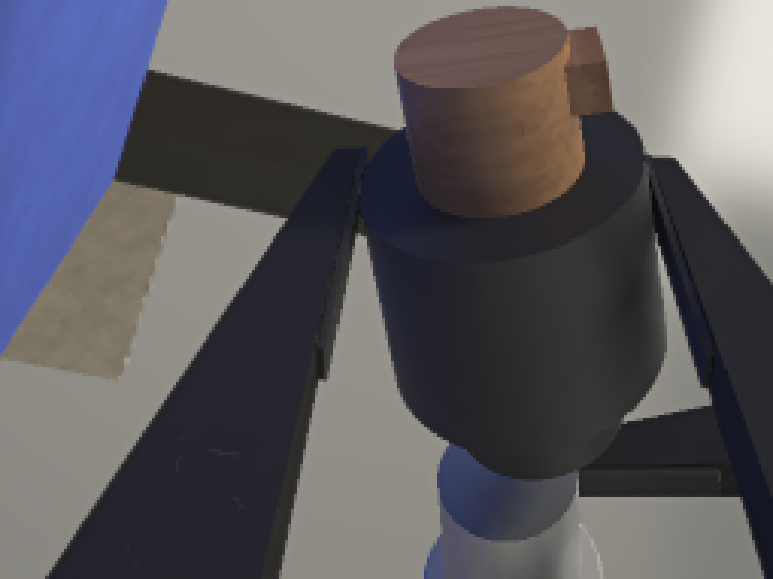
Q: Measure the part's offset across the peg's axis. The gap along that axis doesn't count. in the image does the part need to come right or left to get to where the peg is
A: left
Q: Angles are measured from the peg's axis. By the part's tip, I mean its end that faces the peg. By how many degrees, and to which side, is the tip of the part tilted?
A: 6° to the right
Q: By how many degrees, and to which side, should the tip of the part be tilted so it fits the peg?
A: 6° to the left
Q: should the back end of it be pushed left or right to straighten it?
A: right
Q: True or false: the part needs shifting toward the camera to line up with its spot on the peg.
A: True
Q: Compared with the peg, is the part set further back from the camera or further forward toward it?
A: Further back
